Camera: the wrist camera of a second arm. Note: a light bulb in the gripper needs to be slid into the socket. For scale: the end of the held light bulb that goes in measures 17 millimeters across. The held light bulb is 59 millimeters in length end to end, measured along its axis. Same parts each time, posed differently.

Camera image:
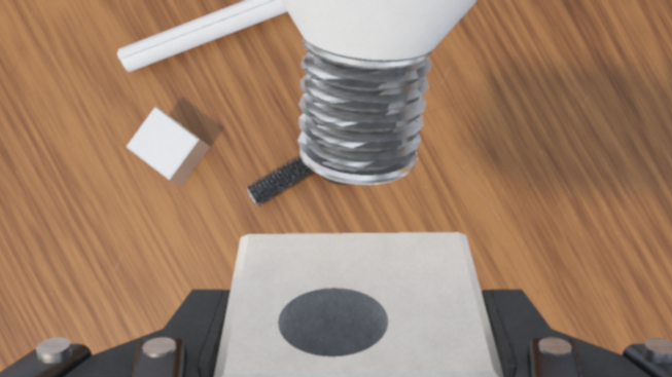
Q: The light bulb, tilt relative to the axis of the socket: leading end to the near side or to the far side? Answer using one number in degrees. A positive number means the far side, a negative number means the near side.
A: +1

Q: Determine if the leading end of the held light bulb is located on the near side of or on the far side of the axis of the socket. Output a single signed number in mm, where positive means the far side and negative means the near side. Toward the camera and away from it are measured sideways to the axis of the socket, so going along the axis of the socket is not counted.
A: +4

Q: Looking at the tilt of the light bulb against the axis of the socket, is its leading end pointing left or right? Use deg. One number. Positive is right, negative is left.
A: -4
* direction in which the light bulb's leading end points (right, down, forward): [-0.08, 0.78, 0.62]

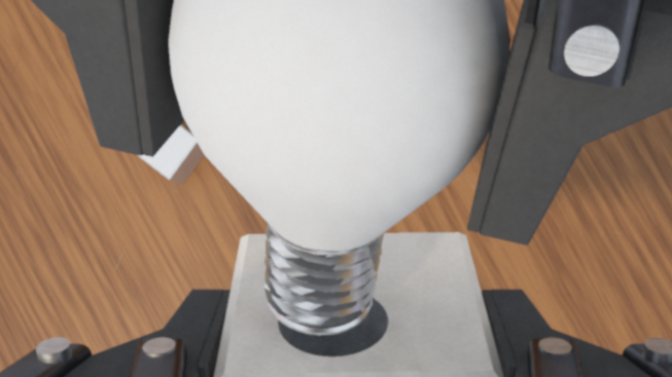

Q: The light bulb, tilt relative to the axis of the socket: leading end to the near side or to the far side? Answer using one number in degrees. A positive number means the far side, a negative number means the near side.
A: +7

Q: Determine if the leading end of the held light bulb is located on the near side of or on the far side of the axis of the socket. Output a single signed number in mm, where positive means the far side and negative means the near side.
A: +1

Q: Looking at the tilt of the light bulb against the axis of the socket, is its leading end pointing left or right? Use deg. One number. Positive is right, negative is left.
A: -5
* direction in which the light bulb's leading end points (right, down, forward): [-0.10, 0.71, 0.69]

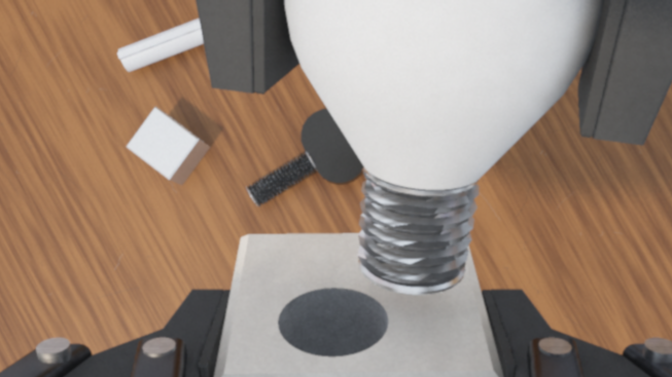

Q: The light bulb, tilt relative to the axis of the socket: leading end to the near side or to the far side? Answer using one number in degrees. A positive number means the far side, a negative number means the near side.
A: -4

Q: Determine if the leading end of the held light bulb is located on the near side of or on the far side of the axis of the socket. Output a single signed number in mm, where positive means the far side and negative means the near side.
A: +3

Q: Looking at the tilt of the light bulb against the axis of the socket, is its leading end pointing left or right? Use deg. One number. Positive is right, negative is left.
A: -3
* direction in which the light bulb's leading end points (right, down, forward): [-0.06, 0.84, 0.55]

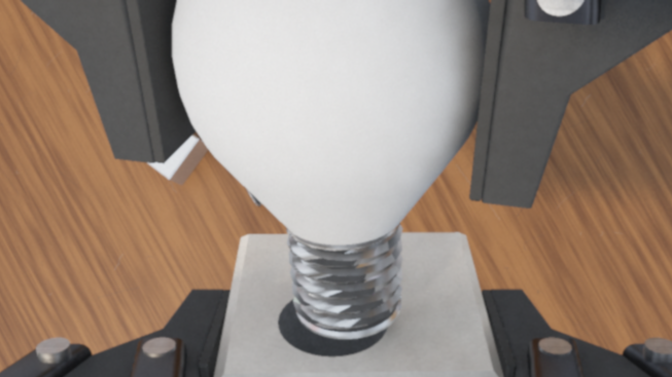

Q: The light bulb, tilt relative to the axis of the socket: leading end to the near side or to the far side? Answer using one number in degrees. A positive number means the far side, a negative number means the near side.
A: -1

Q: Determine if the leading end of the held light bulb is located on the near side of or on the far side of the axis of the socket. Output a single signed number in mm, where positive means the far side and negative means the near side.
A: 0

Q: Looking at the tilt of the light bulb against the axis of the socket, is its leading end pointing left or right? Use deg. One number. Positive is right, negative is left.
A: +2
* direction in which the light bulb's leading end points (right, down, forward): [0.04, 0.80, 0.60]

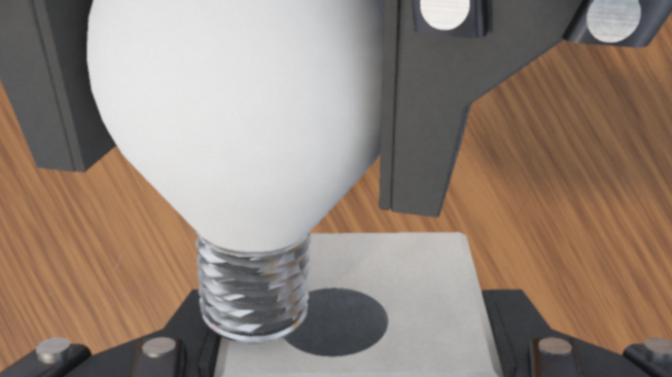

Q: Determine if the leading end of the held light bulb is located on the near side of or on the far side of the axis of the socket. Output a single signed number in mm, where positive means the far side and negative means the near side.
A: +2

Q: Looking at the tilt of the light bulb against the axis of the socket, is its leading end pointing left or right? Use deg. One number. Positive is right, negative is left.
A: -4
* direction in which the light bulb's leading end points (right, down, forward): [-0.08, 0.79, 0.60]

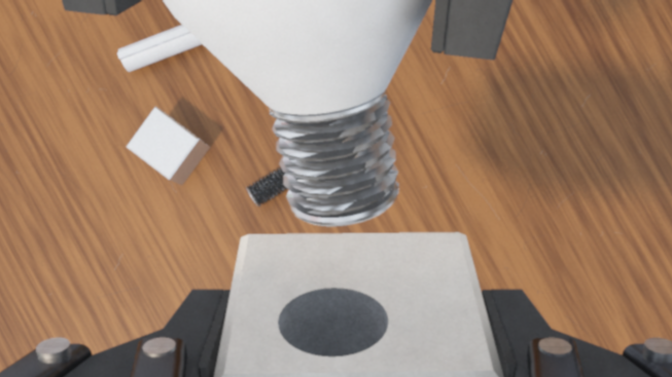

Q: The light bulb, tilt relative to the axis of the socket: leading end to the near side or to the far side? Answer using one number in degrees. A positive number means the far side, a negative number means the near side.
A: -2

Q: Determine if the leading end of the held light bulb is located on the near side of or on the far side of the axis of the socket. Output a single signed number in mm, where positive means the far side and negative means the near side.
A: +7

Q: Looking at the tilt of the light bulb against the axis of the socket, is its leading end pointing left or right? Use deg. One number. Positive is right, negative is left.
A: +8
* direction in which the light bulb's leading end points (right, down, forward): [0.13, 0.81, 0.58]

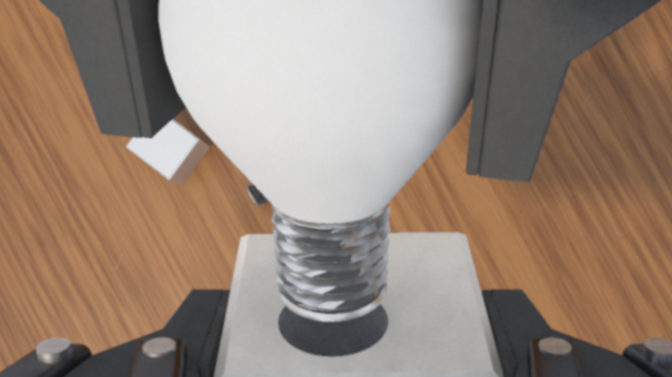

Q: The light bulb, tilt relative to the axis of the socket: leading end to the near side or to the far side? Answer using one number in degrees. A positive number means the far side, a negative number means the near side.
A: 0

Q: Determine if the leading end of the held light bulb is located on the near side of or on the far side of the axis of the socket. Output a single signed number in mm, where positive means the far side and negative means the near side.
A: 0

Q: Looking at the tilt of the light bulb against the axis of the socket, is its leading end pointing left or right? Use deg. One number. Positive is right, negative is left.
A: 0
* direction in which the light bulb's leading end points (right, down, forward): [0.00, 0.80, 0.61]

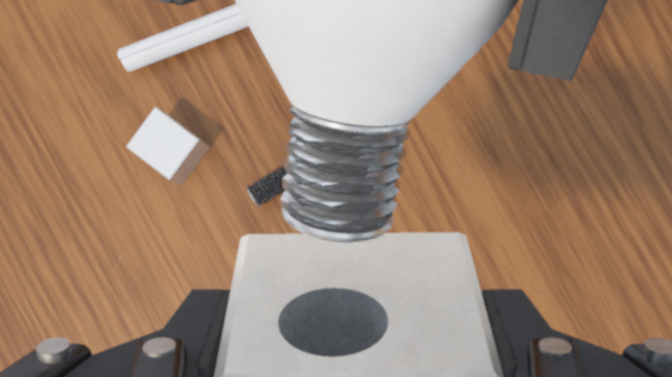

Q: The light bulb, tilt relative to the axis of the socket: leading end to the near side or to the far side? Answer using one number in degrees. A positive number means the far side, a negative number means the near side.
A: -6

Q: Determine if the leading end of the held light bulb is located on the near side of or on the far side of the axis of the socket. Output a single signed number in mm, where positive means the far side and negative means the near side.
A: +3

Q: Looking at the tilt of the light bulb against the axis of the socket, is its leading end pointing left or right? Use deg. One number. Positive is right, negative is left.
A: -8
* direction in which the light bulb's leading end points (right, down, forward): [-0.14, 0.84, 0.52]
